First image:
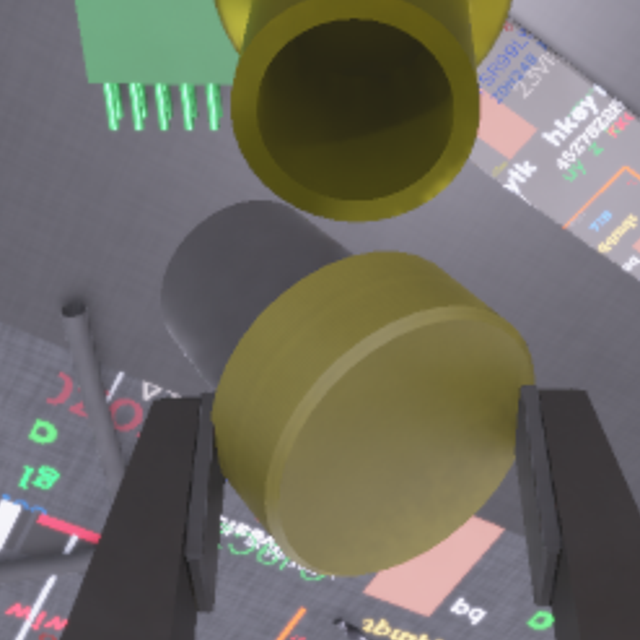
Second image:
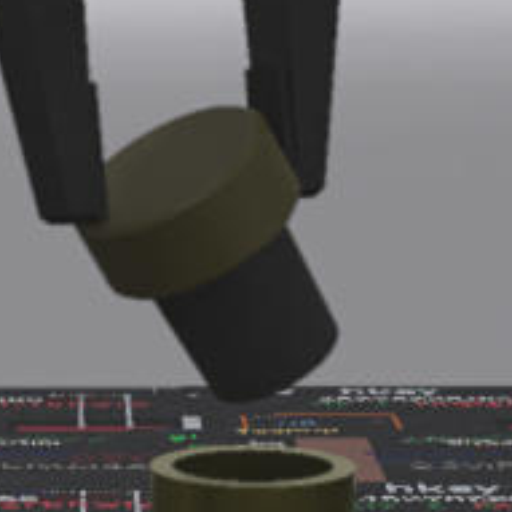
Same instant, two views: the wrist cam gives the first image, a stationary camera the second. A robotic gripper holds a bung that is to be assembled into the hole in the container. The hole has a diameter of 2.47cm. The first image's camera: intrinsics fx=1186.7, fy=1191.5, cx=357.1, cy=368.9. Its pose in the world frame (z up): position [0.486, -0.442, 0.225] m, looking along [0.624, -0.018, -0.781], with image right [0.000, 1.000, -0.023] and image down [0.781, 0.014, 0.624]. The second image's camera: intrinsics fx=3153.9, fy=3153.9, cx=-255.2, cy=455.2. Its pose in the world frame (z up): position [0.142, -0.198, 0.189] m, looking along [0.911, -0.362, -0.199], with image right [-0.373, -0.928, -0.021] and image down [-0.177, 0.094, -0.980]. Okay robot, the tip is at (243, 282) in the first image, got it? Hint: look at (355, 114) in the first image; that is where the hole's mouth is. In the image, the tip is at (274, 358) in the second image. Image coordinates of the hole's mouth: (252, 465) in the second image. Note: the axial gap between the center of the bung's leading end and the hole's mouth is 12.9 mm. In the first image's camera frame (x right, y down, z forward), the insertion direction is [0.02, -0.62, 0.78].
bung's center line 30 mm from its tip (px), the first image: (370, 410)
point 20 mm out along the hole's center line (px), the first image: (350, 196)
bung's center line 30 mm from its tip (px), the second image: (188, 208)
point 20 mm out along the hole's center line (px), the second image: (254, 336)
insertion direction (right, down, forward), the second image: [0.02, 0.98, 0.20]
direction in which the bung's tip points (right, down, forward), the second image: [0.51, 0.77, 0.39]
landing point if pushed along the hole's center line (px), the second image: (273, 438)
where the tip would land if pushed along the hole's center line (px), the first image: (252, 227)
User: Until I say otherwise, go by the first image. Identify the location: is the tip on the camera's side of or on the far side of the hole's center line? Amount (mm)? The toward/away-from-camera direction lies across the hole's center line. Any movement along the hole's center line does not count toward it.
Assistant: far side, 18.3 mm
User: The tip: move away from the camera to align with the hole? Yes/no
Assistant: no
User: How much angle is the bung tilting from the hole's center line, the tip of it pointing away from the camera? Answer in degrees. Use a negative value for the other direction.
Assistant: 7.0
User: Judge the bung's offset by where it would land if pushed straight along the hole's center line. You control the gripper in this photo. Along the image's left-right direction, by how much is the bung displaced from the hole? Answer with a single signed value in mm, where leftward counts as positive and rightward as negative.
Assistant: +11.4 mm
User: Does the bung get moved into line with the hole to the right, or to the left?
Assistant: right
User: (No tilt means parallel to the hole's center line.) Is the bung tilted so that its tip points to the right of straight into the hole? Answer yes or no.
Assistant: no
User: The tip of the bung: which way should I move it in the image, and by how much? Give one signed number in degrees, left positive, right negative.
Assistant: -32.2°
